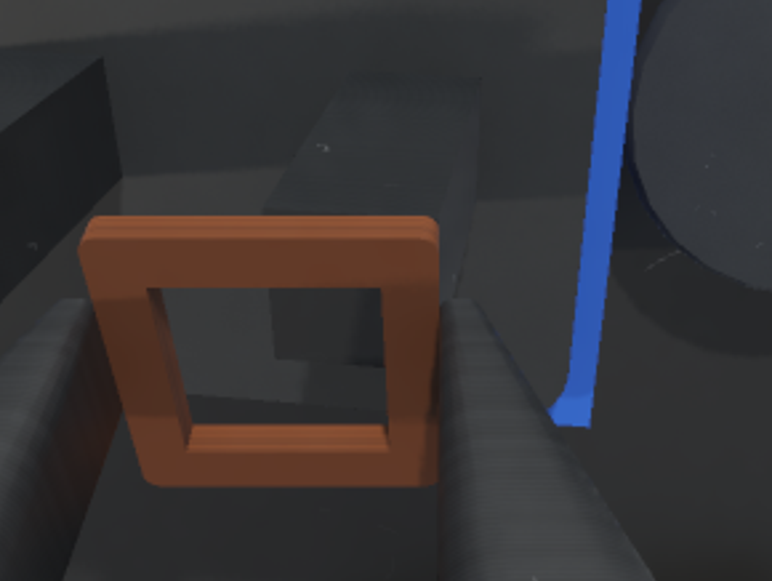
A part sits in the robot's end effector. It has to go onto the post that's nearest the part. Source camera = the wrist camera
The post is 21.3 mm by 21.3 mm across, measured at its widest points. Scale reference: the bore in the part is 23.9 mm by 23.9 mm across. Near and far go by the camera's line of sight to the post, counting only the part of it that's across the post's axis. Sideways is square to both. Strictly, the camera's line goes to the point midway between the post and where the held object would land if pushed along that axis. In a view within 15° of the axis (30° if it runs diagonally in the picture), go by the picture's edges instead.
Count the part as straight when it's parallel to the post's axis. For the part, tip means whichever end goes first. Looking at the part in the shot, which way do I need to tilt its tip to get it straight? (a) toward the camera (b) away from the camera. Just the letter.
b
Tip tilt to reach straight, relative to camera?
5° away from the camera.
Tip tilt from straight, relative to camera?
5° toward the camera.
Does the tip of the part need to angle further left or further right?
Further right
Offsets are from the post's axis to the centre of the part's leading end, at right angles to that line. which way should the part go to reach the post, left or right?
right
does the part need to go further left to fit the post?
no
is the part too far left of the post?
yes
